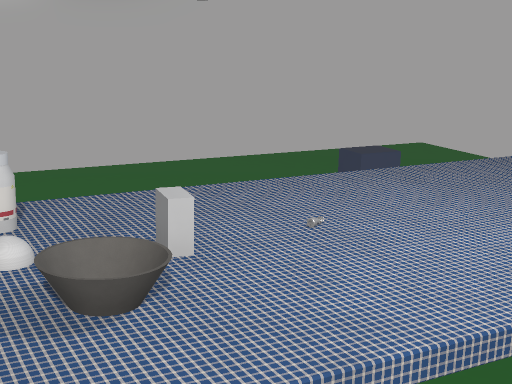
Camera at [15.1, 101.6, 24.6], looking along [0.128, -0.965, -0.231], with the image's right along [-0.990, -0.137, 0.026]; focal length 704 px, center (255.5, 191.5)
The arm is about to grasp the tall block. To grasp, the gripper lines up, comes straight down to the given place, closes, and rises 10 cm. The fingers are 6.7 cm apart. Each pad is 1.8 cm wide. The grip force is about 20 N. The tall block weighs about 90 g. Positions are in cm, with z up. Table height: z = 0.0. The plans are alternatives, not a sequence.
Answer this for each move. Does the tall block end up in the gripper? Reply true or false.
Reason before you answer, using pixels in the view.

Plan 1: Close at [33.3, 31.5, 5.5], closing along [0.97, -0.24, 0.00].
Open fingertips: [143, 204] and [199, 212]
Their height above the table: 5.5 cm
Way in: clear.
The fingers overlap it by 1.0 cm from their tips.
They meet a corner or a slope.
That's too steep for friction to hold.
Answer: false

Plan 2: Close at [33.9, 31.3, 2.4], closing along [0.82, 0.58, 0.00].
Open fingertips: [136, 238] and [195, 231]
Their height above the table: 2.4 cm
Way in: clear.
The fingers overlap it by 4.1 cm from their tips.
Width at the pads: 3.1 cm
Once gripped, the pads press on it about 10° from head-on.
Weight: about 90 g
Center of mass: [174, 221], 2.3 cm horizontally from the middle of where it's gripped
The pads can hold that.
Answer: true

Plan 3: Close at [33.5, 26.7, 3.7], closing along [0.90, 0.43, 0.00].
Open fingertips: [151, 214] and [209, 211]
Their height above the table: 3.7 cm
Way in: clear.
The fingers overlap it by 2.7 cm from their tips.
Width at the pads: 3.0 cm
Once gripped, the pads press on it about 5° from head-on.
Weight: about 90 g
Center of mass: [174, 221], 1.6 cm horizontally from the middle of where it's gripped
The pads can hold that.
Answer: true

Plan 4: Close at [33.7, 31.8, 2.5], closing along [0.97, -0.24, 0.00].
Open fingertips: [139, 232] and [195, 240]
Their height above the table: 2.5 cm
Way in: clear.
The fingers overlap it by 4.0 cm from their tips.
They meet a corner or a slope.
That's too steep for friction to hold.
Answer: false

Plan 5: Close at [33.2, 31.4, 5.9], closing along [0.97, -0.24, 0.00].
Open fingertips: [144, 200] and [201, 208]
Their height above the table: 5.9 cm
Way in: clear.
The fingers overlap it by 0.6 cm from their tips.
They meet a corner or a slope.
That's too steep for friction to hold.
Answer: false
